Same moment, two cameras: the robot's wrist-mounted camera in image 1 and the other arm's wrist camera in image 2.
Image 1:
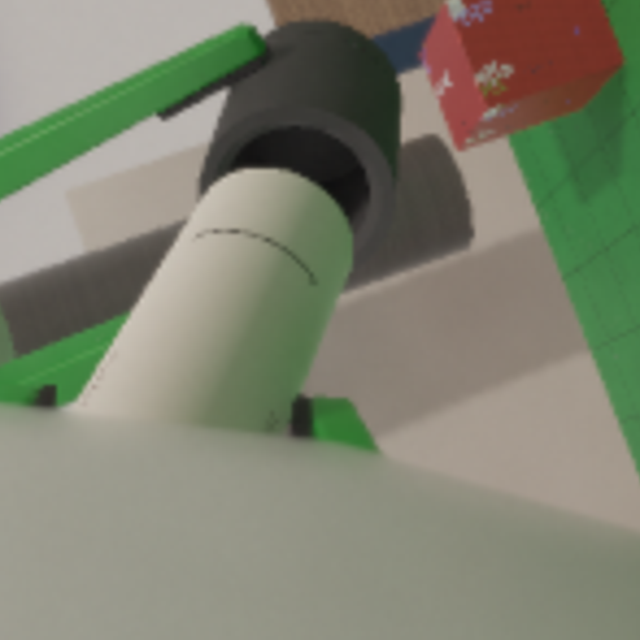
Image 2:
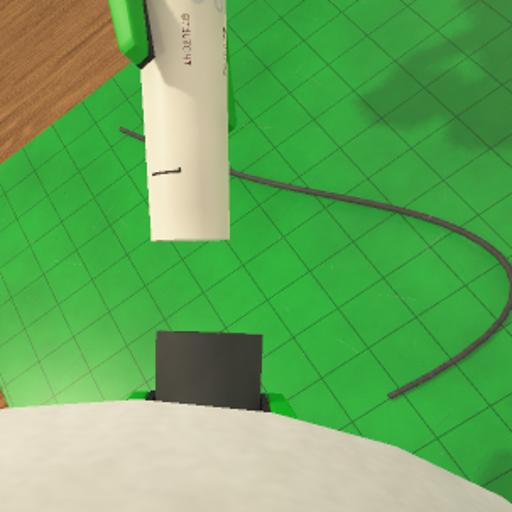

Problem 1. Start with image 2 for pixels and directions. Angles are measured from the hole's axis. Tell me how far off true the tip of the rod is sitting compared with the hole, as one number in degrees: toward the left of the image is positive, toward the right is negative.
-3°
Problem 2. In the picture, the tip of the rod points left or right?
right
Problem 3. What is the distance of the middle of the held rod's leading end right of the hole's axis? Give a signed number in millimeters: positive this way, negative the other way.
-6
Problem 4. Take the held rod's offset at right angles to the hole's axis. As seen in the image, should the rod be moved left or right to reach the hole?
Right
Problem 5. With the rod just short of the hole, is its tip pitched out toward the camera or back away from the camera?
Back away from the camera
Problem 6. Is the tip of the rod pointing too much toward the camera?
No
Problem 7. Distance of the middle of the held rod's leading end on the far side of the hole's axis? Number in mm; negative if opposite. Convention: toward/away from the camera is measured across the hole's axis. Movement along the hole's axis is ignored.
4
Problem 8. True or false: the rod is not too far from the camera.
False
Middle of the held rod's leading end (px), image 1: (272, 242)
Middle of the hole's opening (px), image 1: (296, 199)
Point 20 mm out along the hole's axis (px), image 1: (283, 260)
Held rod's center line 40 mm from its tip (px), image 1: (187, 410)
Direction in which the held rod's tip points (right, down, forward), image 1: [0.27, -0.63, 0.73]
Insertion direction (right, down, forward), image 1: [0.13, -0.62, 0.77]
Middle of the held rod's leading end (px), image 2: (190, 240)
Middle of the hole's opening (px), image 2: (209, 332)
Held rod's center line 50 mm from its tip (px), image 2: (183, 46)
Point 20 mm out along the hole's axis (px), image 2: (211, 265)
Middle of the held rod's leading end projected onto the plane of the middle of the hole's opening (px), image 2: (189, 331)
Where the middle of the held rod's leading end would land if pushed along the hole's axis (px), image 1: (291, 158)
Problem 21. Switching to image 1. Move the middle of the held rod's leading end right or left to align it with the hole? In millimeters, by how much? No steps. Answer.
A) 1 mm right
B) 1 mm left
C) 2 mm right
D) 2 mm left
C
